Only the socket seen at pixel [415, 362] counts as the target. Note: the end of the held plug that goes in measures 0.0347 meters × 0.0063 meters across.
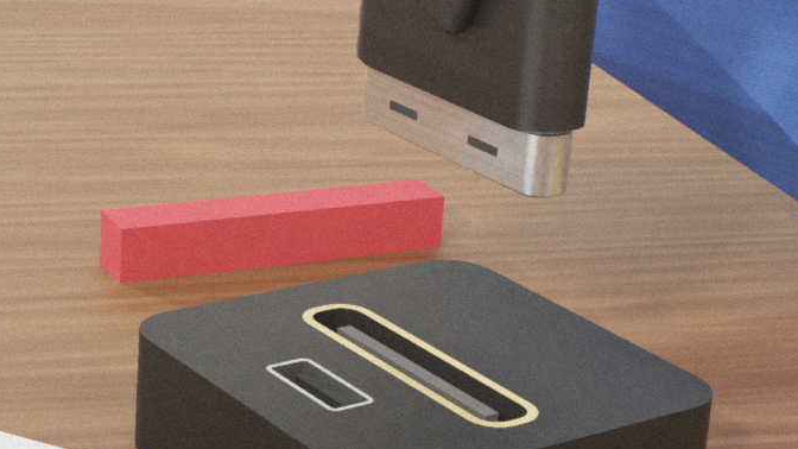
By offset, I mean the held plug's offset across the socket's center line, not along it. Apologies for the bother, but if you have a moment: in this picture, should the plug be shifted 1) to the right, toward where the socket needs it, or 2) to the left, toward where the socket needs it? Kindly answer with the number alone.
2
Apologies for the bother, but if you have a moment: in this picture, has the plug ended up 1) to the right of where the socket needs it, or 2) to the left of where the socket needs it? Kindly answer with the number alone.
1
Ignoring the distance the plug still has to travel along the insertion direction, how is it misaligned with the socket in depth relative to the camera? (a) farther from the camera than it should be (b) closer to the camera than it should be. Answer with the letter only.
a
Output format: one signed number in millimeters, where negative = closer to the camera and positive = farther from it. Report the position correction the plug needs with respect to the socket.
-22
